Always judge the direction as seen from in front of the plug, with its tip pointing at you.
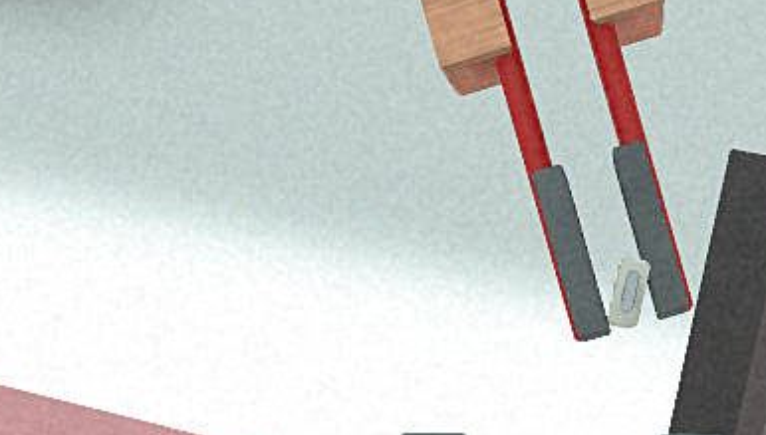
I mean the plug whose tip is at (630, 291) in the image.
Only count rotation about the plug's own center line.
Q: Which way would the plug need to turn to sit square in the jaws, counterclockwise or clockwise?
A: Counterclockwise
